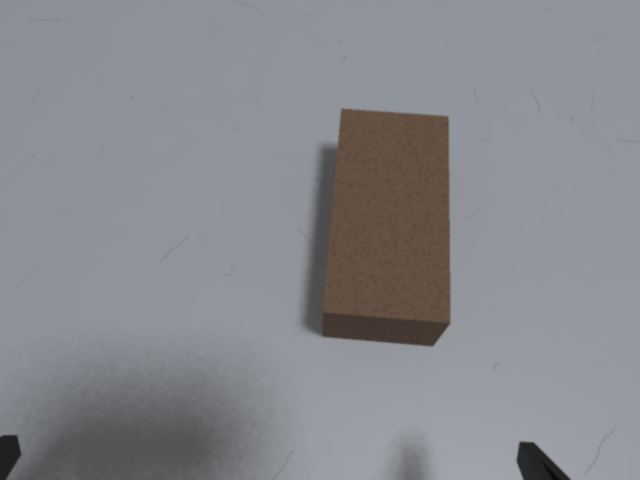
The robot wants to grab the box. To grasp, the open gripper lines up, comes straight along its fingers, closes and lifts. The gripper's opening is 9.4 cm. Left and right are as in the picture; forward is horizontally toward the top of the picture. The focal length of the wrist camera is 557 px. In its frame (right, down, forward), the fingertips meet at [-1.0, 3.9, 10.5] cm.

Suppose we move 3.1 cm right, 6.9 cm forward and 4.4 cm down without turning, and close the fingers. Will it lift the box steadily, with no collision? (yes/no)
yes
